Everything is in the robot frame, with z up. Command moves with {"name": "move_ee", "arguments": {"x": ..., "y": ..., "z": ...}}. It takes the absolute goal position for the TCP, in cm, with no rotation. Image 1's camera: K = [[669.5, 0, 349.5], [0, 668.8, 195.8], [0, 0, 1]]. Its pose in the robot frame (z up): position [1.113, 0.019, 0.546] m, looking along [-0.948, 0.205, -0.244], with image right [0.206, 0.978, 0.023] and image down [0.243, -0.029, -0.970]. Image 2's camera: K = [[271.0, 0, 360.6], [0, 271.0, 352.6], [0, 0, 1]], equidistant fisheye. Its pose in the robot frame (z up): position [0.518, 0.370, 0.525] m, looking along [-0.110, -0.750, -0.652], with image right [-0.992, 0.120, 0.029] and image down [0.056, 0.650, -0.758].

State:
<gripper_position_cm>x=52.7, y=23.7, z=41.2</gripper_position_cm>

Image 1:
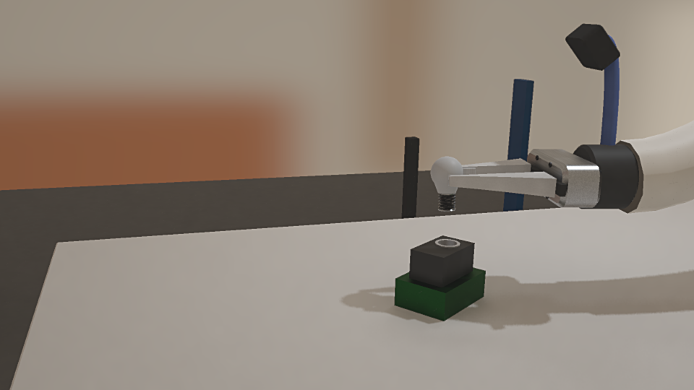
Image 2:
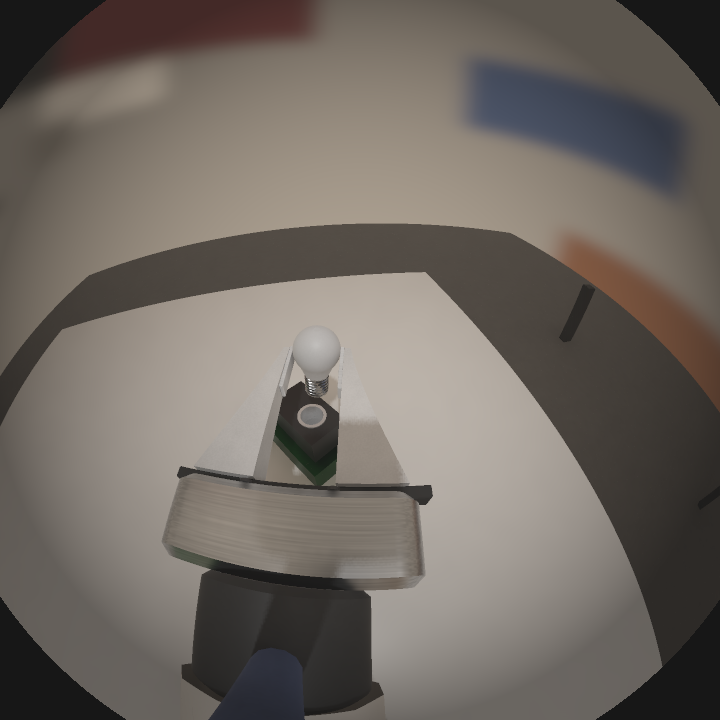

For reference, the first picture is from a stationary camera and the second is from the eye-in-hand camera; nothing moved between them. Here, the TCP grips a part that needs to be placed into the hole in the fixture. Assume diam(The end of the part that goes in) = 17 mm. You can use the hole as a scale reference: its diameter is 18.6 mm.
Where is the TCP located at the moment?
x=52.7, y=23.7, z=41.2

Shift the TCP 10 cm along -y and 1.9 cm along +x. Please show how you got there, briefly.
Now at x=52.7, y=23.7, z=41.2
Move by x=1.9, y=-10.0, z=0.0
x: 52.7 + 1.9 = 54.6
y: 23.7 - 10.0 = 13.7
z: 41.2 + 0.0 = 41.2
Answer: {"name": "move_ee", "arguments": {"x": 54.6, "y": 13.7, "z": 41.2}}
